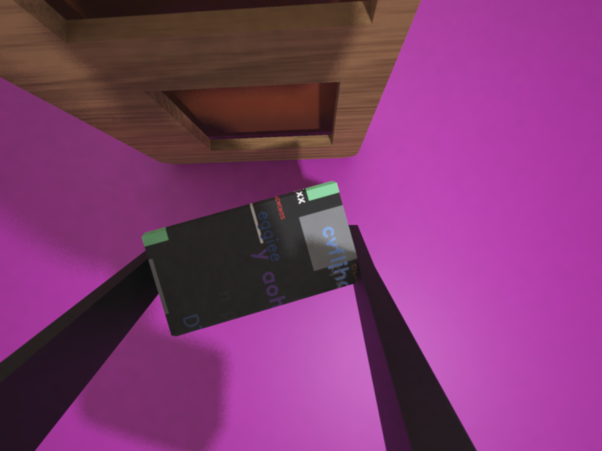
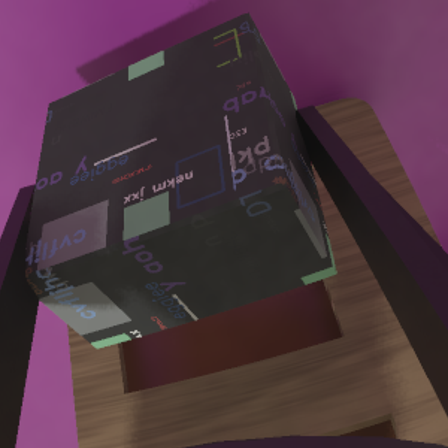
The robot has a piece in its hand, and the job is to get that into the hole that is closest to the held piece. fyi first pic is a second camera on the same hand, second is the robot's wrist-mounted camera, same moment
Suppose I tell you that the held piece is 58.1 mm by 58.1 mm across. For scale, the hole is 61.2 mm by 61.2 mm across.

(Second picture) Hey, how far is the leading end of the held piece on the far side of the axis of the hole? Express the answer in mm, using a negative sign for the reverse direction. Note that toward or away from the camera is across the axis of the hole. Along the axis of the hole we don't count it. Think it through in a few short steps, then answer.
The second picture: leading end at [204, 218], hole at [212, 274]
The first picture: leading end at [249, 209], hole at [259, 124]
Let g be the gap along the axis, d the offset away from the second picture's camera, and s the offset to the right in the second picture
s ≈ 2.7 mm
In the second picture it looks 13.6 mm out along the axis: 0.53 g + 0.85 d - 0.01 s = 13.6
In the first picture it looks 30.6 mm out along the axis: 0.93 g + 0.36 d + 0.09 s = 30.6
Solving: g = 34.8 mm, d = -5.7 mm
Answer: -5.7
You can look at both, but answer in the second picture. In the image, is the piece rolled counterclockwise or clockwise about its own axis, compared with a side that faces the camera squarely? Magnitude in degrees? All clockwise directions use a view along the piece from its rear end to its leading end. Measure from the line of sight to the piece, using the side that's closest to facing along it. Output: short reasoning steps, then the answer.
Across its leading end, its midline runs from [107, 253] to [311, 178]
Square to the camera, that would run from [113, 286] to [294, 149]
So it's rolled about 24° clockwise
Answer: 24 deg clockwise
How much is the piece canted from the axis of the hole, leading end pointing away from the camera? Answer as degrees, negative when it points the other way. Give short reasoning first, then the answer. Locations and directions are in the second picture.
If it were straight, the piece would be seen about 37° from end-on
It's seen about 46° from end-on
Its rear end leans 46 - 37 = 9° farther from the camera, so its leading end points closer to the camera
Answer: -9
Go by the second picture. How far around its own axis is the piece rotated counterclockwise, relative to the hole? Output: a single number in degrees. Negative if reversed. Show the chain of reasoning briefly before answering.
Across its leading end, its midline runs from [107, 253] to [311, 178]
Matched to the hole, that would run from [107, 262] to [308, 169]
So it's rolled about 6° clockwise
Answer: -6
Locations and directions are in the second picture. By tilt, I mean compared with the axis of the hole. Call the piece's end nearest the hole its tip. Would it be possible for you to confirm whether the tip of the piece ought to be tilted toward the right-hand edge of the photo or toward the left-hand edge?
It ought to be tilted toward the left-hand edge.
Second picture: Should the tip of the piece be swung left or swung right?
It should be swung left.
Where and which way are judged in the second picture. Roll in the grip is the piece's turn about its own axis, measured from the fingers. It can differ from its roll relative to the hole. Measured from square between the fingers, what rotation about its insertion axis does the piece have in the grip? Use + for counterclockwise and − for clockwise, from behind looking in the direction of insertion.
-7°
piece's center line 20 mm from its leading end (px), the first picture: [264, 259]
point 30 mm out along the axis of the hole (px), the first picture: [260, 198]
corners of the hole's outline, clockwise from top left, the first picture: [144, 91], [340, 81], [332, 145], [210, 150]
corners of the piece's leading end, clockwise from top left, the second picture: [111, 177], [292, 103], [333, 274], [102, 346]
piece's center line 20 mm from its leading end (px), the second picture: [166, 168]
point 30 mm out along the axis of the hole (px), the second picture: [192, 215]
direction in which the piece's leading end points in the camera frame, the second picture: [0.50, 0.65, 0.56]
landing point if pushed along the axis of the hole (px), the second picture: [226, 287]
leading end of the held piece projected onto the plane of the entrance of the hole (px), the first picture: [248, 119]
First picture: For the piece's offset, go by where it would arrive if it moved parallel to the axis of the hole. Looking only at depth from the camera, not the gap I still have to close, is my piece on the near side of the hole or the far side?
It's on the near side.
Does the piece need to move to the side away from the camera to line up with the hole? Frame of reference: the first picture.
Yes
